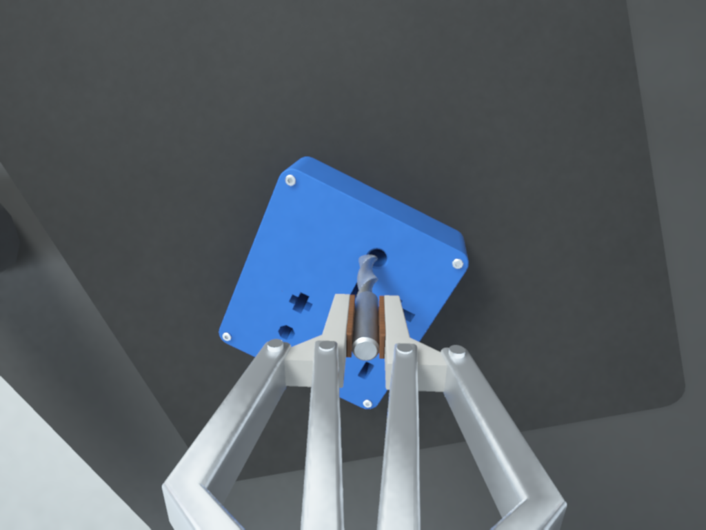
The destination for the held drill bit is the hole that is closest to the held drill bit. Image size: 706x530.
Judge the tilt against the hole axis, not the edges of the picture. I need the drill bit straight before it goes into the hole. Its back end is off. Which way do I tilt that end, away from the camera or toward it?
Away from the camera.

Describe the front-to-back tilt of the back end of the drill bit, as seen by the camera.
Leaning toward the camera

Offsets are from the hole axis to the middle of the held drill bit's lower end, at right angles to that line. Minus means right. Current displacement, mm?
4.1 mm

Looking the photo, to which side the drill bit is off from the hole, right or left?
Left

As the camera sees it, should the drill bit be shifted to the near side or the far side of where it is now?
the near side

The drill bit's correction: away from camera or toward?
Toward the camera.

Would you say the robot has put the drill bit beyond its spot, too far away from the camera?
Yes

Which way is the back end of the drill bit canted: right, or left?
It's canted right.

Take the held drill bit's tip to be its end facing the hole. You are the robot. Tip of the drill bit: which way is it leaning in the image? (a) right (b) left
b

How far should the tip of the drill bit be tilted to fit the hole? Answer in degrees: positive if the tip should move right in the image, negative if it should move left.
+6°
